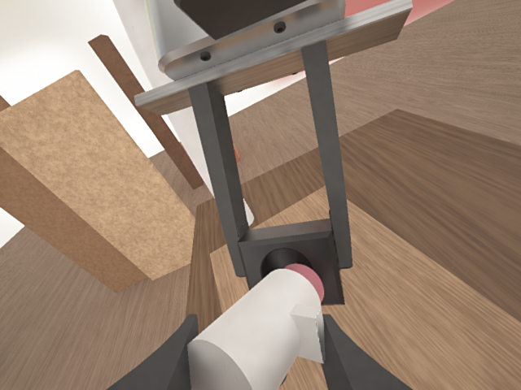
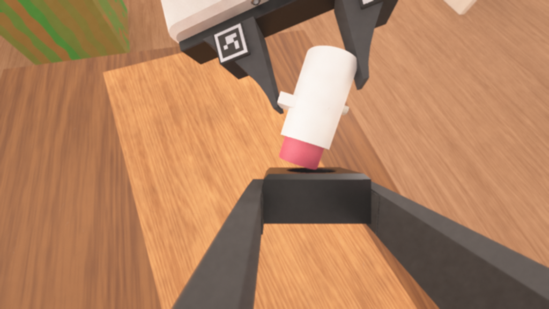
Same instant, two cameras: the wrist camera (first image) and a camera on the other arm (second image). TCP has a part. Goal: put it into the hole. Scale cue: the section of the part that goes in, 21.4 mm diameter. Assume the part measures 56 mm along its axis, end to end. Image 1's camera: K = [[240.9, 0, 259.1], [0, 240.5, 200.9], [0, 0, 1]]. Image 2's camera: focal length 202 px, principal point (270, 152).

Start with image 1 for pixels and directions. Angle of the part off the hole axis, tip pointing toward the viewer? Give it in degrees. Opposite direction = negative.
+3
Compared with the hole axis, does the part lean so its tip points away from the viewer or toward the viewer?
toward
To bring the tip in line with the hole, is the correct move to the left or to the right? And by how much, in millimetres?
7.9 mm left
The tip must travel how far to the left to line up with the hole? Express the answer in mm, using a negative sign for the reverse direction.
+7.9
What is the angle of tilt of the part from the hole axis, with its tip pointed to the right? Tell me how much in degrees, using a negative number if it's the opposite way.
+18
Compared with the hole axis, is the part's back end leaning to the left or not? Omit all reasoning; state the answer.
yes
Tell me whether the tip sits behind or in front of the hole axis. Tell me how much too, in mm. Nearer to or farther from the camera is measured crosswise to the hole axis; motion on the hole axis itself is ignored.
1.7 mm behind
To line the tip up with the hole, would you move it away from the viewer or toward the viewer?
toward
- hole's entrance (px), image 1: (286, 273)
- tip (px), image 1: (301, 285)
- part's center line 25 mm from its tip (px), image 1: (274, 317)
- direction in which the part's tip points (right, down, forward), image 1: [0.54, -0.20, 0.81]
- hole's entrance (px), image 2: (311, 170)
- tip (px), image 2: (297, 163)
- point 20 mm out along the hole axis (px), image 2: (311, 130)
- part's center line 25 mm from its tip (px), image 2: (312, 117)
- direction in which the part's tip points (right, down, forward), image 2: [-0.30, 0.95, 0.08]
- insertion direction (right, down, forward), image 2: [0.01, 1.00, 0.01]
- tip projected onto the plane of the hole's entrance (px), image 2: (297, 169)
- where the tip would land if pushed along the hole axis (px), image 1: (302, 281)
